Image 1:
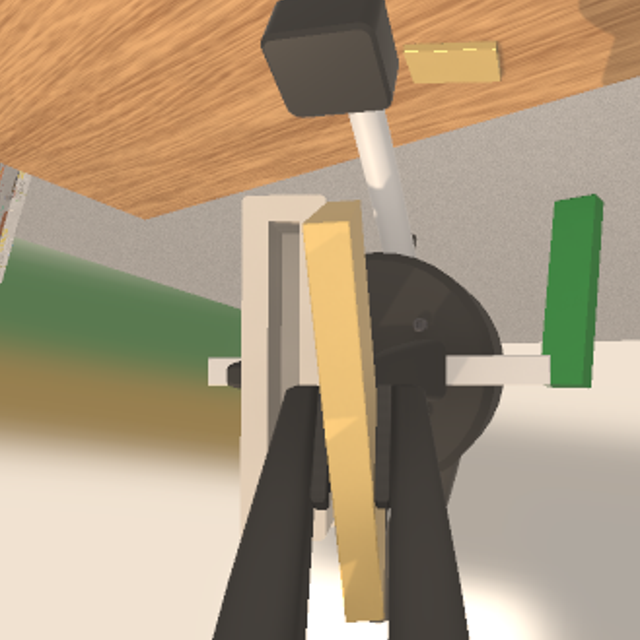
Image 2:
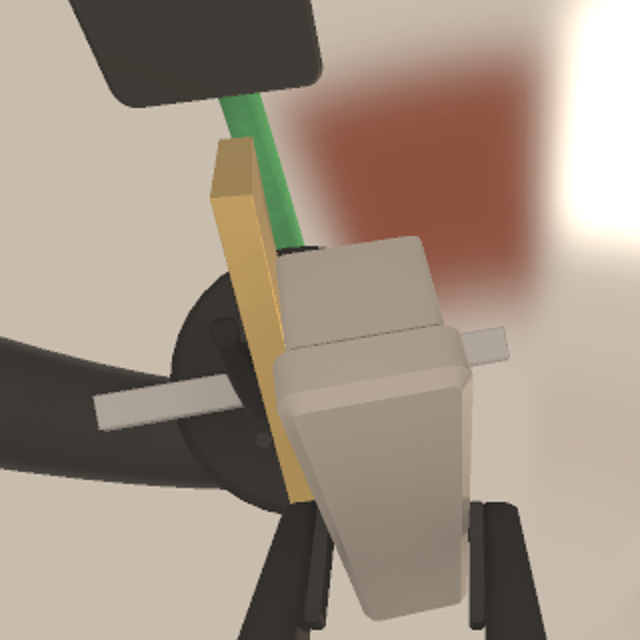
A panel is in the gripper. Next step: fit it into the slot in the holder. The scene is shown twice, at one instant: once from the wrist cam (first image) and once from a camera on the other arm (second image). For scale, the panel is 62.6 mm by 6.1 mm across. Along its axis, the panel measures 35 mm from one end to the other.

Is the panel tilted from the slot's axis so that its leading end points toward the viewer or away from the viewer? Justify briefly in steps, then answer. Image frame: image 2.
Leading end at (274, 376)
30 mm back along its center line: (271, 302)
If it were straight, that would be at (263, 261)
The difference has a component of 36.6 px away from the viewer
At about 3.72 px/mm, that's 36.6 / 3.72 = 9.8 mm
Its rear end leans asin(9.8 / 30) = 19° that way, so its leading end points toward the viewer
Answer: Toward

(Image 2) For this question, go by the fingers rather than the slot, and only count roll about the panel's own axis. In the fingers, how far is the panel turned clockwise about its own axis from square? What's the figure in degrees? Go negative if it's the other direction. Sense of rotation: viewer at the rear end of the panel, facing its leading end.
-3

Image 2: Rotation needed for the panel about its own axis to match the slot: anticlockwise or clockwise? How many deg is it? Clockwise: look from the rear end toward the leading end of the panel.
3° clockwise

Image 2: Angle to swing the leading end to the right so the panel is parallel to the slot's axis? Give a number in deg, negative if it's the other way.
0
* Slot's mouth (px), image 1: (283, 365)
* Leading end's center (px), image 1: (358, 361)
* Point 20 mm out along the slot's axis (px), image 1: (261, 366)
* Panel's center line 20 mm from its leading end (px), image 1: (352, 401)
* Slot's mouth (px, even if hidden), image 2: (380, 416)
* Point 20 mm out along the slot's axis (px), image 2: (364, 330)
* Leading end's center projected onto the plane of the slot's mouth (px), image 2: (280, 431)
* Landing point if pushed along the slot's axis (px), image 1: (363, 361)

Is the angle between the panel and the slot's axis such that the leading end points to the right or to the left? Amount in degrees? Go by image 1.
2° left

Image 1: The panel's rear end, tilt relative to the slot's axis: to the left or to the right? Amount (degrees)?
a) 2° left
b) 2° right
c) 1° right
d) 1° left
b
